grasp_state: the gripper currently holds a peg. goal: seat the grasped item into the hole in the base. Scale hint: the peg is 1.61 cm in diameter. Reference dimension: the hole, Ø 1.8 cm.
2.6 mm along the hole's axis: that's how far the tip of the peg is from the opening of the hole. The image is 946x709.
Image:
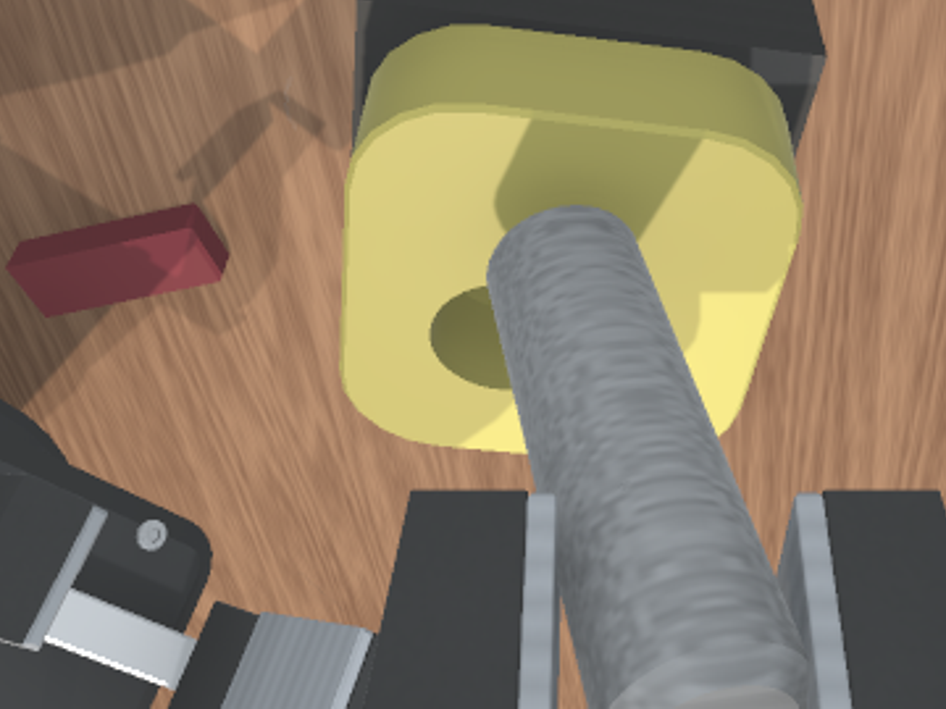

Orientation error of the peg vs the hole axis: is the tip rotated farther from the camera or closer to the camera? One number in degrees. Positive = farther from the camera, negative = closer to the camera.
6
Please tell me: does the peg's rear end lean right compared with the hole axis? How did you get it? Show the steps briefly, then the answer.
Tip at [559, 256]
30 mm back along its center line: [631, 478]
If it were straight, that would be at [550, 507]
The difference has a component of 79.0 px right
At about 11.77 px/mm, that's 79.0 / 11.77 = 6.7 mm
Its rear end leans asin(6.7 / 30) = 13° that way, so its tip points left
Answer: yes
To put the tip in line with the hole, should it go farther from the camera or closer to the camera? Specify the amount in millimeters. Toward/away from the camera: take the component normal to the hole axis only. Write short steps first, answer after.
Tip at [559, 256], hole at [508, 339]
Gap along the axis ≈ 2.6 mm
Pushed straight in, it lands at [560, 239]
Its miss has a component of 102.2 px closer to the camera
Scale that way ≈ 6.32 px/mm
Offset = 102.2 / 6.32 = 16.2 mm
Answer: 16.2 mm farther
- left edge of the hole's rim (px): [429, 335]
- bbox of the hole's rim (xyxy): [429, 283, 587, 390]
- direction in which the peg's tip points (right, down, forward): [-0.23, -0.51, 0.83]
